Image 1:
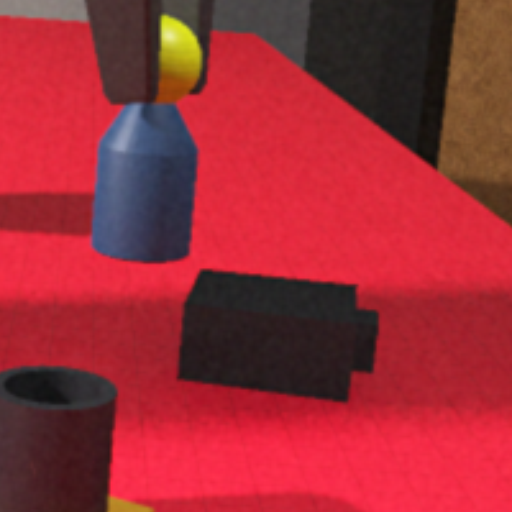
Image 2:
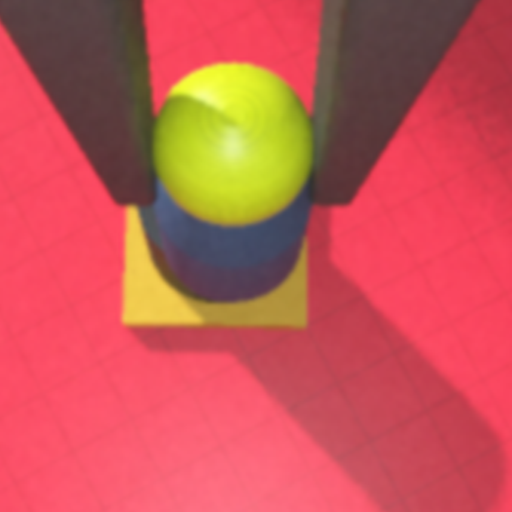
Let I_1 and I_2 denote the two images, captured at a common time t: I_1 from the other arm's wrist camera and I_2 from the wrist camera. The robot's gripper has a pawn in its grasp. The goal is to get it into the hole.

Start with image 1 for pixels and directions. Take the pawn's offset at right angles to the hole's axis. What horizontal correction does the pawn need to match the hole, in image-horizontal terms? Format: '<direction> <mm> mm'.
left 14.3 mm

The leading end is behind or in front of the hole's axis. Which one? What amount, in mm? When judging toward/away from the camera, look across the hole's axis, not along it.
In front, 4.1 mm

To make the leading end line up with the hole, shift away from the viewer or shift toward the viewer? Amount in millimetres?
Away, 4.1 mm

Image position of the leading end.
(140, 251)

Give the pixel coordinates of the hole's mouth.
(52, 386)

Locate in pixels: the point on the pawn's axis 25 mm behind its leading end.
(151, 115)

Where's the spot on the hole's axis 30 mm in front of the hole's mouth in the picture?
(63, 231)

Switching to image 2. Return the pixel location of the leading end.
(233, 234)

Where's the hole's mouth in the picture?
(214, 192)

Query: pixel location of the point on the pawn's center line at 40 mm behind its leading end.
(233, 125)

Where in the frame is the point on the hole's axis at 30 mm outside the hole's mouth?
(210, 123)

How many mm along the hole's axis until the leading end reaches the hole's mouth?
28.3 mm

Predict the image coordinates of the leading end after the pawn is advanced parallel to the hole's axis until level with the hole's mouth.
(233, 283)

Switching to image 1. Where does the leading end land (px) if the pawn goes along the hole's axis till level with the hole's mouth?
(128, 399)
